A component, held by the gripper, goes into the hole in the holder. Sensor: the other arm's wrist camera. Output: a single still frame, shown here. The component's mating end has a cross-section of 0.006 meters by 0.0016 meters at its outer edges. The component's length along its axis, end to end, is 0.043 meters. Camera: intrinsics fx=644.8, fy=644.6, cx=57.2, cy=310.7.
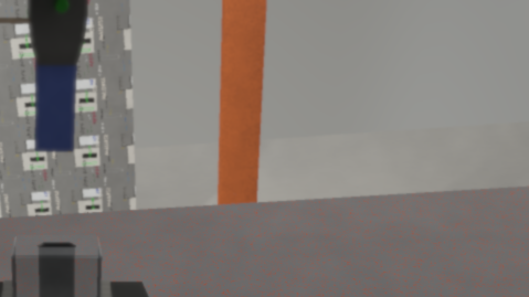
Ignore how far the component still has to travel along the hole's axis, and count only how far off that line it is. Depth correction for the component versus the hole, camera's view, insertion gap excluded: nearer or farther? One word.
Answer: farther
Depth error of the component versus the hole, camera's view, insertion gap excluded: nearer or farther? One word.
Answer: nearer
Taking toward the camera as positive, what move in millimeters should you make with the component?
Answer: -8 mm
